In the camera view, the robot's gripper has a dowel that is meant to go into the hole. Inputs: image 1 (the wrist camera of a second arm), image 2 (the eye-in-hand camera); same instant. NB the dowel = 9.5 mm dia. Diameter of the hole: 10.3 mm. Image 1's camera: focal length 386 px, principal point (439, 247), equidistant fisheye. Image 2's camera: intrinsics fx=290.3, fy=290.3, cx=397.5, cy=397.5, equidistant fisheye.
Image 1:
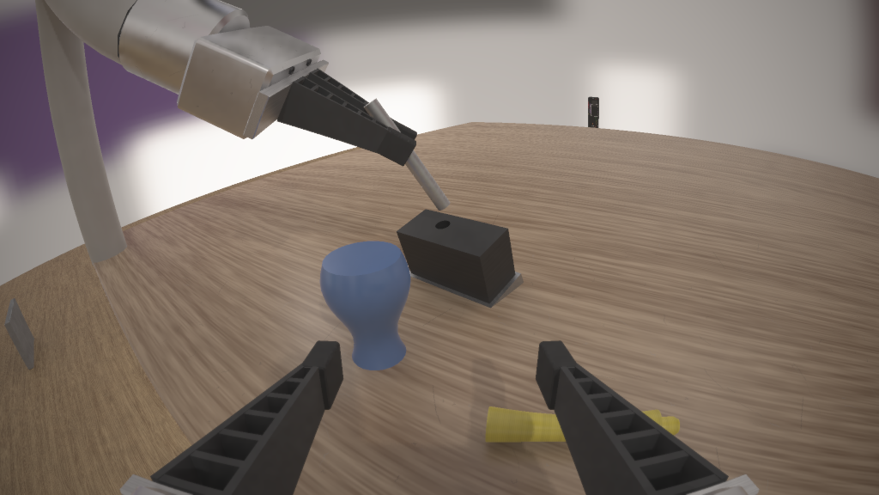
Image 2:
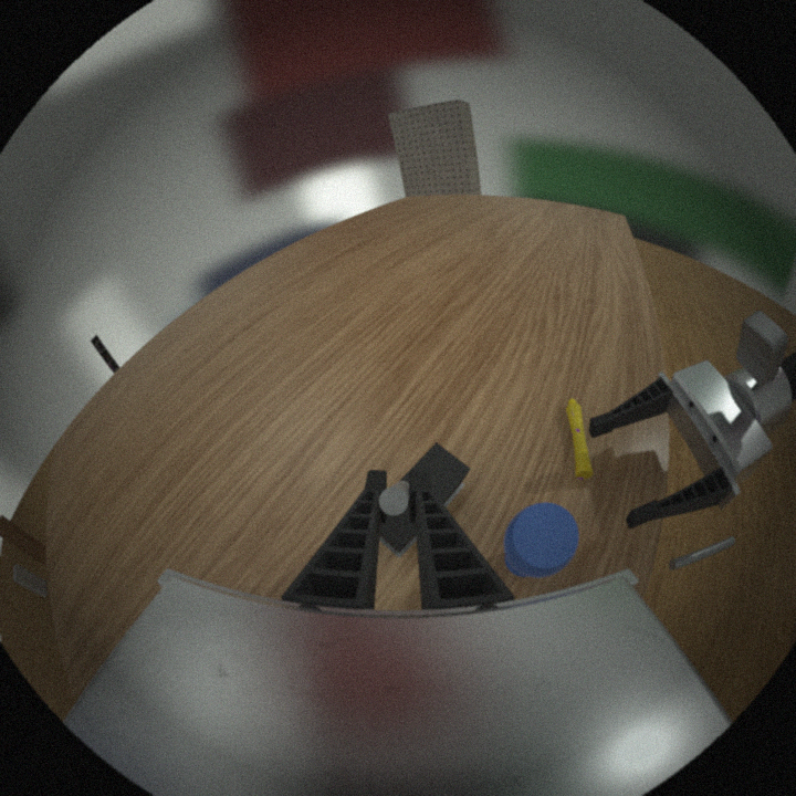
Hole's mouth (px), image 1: (442, 224)
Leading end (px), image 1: (444, 205)
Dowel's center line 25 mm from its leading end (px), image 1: (422, 176)
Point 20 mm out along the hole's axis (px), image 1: (435, 198)
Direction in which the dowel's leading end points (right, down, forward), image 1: [0.54, 0.71, 0.44]
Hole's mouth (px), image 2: (406, 499)
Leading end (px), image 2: (402, 488)
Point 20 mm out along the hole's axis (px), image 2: (407, 490)
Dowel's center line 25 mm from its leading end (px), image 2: (400, 490)
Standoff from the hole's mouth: 12.1 mm
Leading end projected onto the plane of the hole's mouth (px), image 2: (402, 493)
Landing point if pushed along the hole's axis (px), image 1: (448, 221)

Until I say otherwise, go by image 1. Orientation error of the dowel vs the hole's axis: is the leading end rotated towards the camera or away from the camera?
Towards

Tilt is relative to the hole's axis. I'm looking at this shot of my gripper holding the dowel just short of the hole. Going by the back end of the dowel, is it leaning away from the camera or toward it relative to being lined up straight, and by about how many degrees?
Away from the camera, 5°

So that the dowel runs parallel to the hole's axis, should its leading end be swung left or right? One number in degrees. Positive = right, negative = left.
-19

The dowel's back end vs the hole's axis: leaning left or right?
Left

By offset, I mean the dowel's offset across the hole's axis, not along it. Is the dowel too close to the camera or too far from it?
Too far

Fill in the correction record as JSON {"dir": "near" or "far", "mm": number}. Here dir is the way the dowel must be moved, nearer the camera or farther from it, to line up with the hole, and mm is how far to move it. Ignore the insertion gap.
{"dir": "near", "mm": 2.7}

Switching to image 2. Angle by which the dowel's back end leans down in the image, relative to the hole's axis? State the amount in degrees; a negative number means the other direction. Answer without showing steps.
19

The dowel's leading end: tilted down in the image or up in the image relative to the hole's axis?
Up
